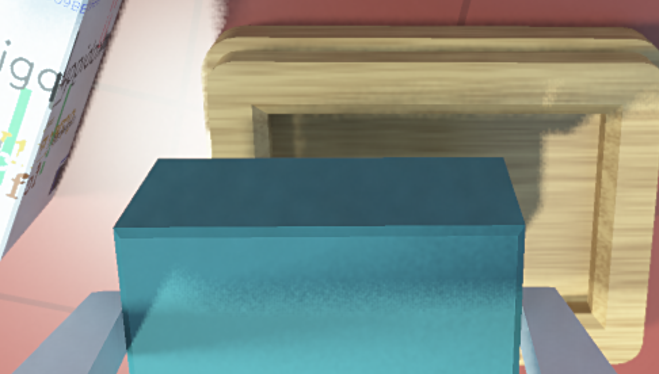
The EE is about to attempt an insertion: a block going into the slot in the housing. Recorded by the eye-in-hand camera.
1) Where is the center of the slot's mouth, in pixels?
(438, 223)
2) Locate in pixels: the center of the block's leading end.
(335, 254)
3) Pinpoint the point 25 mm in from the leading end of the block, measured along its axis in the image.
(325, 335)
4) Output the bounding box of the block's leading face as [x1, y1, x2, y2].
[166, 161, 495, 342]
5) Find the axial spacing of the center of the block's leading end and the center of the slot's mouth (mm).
14.0 mm
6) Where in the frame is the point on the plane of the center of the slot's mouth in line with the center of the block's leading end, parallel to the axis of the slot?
(339, 218)
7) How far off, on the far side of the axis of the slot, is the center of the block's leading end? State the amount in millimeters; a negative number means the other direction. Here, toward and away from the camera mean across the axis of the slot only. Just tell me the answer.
-0.9
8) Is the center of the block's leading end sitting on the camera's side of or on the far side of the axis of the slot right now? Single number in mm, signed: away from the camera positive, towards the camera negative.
-0.9
